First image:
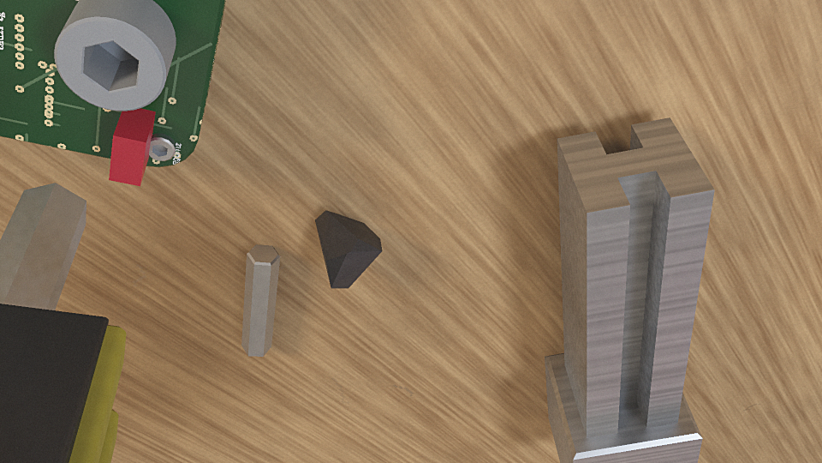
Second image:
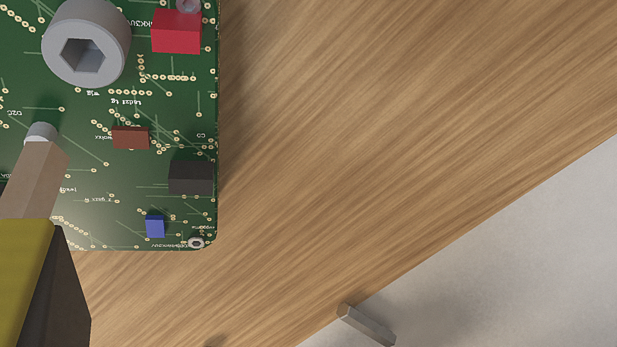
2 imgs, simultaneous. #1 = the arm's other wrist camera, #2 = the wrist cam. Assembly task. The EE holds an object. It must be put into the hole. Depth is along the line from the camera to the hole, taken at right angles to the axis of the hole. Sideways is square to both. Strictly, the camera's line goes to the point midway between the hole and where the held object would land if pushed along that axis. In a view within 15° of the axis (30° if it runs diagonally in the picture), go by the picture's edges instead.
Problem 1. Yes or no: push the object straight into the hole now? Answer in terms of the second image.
Yes. It's lined up and straight, so guide it straight in.

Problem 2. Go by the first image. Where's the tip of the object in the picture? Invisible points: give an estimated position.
[56, 205]

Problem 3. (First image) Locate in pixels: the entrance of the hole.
[110, 67]

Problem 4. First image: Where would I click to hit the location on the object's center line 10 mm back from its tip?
[29, 271]

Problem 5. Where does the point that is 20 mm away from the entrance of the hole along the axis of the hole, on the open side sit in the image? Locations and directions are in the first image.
[73, 156]

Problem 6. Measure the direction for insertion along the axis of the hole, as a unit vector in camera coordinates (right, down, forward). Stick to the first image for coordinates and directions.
[-0.09, -0.68, 0.73]

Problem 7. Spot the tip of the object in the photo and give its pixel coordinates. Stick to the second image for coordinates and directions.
[45, 155]

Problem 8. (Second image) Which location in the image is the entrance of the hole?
[83, 56]

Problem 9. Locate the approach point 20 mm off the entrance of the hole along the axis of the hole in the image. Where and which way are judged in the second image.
[55, 123]

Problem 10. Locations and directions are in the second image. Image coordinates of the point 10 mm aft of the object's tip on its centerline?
[25, 205]

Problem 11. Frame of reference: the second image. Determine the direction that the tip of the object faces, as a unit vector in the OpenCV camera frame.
[-0.09, -0.68, 0.73]

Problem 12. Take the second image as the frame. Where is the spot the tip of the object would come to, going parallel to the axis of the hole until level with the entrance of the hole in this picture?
[86, 55]

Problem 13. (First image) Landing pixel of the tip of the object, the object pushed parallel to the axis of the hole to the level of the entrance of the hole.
[111, 71]

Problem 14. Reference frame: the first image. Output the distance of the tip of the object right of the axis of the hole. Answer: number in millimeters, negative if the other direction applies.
+0.3
